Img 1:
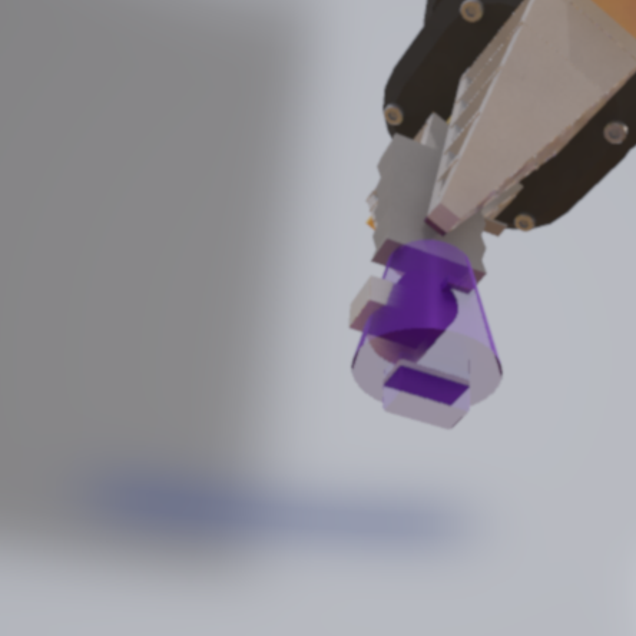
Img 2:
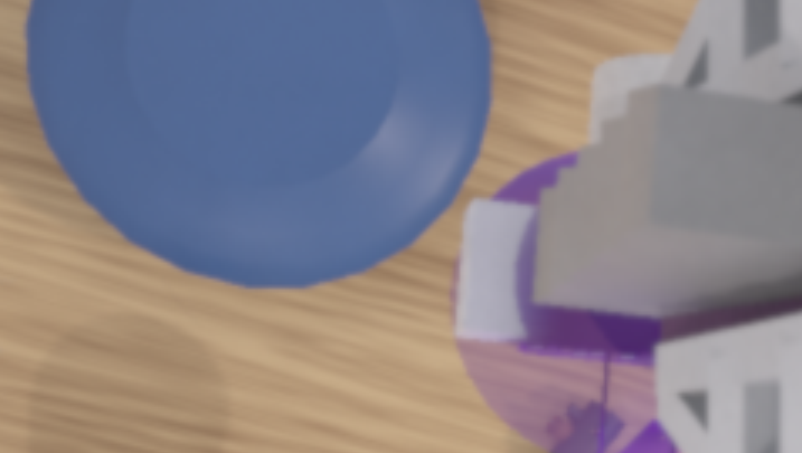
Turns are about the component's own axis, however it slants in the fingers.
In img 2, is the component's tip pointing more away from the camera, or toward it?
away
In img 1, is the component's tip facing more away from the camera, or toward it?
toward
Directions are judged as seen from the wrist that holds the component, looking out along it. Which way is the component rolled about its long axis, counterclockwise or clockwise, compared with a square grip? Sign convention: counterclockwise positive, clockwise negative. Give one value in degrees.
-5
